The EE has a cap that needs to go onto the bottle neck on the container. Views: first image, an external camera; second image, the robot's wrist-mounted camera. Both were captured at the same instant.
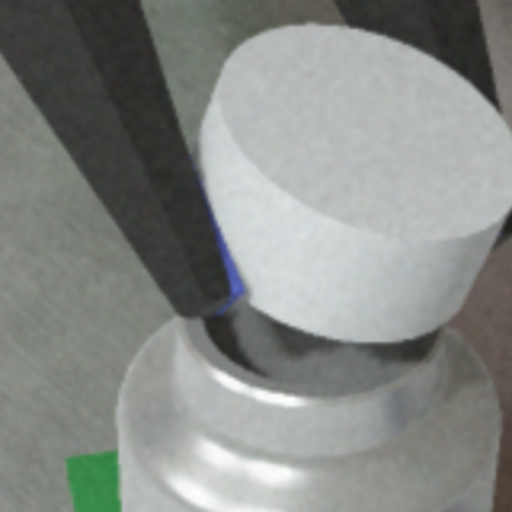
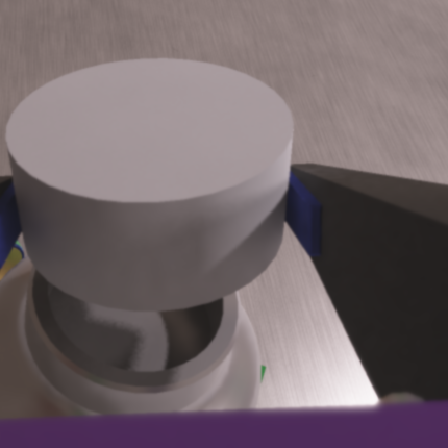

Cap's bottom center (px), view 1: (326, 231)
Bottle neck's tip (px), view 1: (311, 311)
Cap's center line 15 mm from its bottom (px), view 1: (353, 169)
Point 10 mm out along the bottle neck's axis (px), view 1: (313, 269)
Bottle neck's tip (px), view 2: (137, 291)
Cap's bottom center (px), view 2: (153, 221)
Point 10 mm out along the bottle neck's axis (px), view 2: (144, 265)
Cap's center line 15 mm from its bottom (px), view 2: (150, 162)
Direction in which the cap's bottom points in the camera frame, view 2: [0.04, 0.81, 0.58]
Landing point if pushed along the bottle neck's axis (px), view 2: (136, 279)
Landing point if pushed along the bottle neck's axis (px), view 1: (323, 321)
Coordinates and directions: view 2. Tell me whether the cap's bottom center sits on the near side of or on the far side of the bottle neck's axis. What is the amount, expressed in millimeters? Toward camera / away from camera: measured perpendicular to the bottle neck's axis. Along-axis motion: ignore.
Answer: 3 mm to the far side
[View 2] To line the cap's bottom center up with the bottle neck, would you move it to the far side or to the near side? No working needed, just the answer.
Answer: Near side
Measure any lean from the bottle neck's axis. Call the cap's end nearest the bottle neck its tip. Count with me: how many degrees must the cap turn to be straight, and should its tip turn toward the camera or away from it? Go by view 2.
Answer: 9 degrees, away from the camera.
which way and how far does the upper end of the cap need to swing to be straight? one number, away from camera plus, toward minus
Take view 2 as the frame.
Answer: -9°
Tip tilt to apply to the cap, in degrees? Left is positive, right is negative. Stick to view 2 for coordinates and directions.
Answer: +14°
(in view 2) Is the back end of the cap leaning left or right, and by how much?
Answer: Left, 14°
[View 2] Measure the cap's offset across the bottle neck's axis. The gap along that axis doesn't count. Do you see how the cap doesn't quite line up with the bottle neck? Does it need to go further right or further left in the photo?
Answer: It needs to go further right.
